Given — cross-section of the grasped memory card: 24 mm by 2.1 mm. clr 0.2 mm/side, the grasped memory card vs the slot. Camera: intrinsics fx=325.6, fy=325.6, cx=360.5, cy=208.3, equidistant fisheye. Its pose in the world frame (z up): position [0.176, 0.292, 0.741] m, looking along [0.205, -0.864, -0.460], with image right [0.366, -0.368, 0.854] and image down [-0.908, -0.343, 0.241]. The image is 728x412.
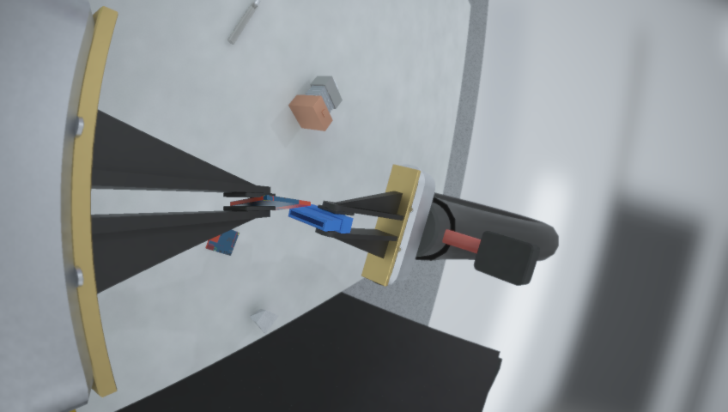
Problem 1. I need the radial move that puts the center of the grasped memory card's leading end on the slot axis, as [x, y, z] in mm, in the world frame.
[-5.9, -2.2, 0.8]
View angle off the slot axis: 41°
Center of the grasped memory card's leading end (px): (291, 206)
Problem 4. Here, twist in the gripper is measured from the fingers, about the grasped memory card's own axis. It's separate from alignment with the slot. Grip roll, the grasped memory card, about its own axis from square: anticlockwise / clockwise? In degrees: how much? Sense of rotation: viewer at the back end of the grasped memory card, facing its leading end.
7° anticlockwise
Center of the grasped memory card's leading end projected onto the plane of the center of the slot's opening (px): (307, 206)
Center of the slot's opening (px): (306, 218)
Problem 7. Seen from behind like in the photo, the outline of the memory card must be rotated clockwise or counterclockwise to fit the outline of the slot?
clockwise
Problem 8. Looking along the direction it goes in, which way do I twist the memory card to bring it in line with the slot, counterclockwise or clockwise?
Twist it 22° clockwise.
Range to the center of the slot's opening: 17.9 cm
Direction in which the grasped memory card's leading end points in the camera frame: [0.44, 0.07, 0.90]
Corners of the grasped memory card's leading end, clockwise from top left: (274, 206), (310, 201), (310, 205), (274, 210)
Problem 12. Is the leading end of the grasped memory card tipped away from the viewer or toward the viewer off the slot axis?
Away
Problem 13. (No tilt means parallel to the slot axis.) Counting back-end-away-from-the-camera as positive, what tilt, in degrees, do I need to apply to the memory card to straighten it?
5 degrees
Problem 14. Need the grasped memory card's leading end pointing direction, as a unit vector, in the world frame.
[0.28, -0.96, -0.02]
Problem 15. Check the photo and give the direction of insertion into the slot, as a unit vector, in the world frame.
[0.35, -0.94, 0.05]
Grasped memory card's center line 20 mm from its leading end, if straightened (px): (263, 205)
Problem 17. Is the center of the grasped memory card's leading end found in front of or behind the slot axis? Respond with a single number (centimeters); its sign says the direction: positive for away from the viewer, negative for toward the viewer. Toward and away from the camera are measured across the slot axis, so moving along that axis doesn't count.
-0.07
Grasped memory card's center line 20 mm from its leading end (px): (265, 203)
